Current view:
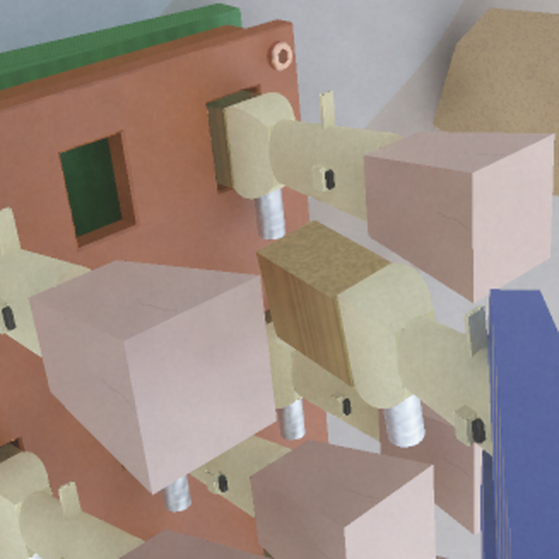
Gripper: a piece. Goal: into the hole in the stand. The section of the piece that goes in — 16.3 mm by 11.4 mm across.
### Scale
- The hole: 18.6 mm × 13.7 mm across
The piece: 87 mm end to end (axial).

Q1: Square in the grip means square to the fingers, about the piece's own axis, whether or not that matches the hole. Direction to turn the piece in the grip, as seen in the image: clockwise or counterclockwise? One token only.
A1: clockwise
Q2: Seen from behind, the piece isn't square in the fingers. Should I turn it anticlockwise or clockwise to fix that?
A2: clockwise
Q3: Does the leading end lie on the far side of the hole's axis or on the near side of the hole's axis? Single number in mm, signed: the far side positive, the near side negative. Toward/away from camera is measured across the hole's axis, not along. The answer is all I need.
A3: -2.5
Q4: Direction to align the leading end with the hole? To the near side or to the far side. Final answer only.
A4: far side
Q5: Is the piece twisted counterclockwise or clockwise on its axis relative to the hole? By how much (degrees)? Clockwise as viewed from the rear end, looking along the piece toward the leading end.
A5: counterclockwise, 10°
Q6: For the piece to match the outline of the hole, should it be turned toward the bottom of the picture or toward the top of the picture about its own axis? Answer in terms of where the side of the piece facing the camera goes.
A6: up
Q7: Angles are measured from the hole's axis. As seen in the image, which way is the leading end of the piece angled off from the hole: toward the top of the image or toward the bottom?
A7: top
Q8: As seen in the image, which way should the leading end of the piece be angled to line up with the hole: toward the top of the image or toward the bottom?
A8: bottom
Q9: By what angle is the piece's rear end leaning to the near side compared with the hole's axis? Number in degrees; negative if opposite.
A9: +5
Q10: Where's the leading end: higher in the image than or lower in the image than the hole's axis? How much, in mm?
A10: lower, 2.6 mm
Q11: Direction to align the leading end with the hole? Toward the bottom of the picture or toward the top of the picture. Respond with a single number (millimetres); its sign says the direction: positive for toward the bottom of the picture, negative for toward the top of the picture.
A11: -2.6
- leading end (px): [292, 277]
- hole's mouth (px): [101, 191]
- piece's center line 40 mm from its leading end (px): [465, 383]
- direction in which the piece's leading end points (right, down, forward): [-0.65, -0.43, 0.62]
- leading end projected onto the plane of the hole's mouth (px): [86, 200]
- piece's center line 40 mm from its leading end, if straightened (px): [493, 352]
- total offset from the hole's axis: 3.6 mm
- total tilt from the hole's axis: 9°
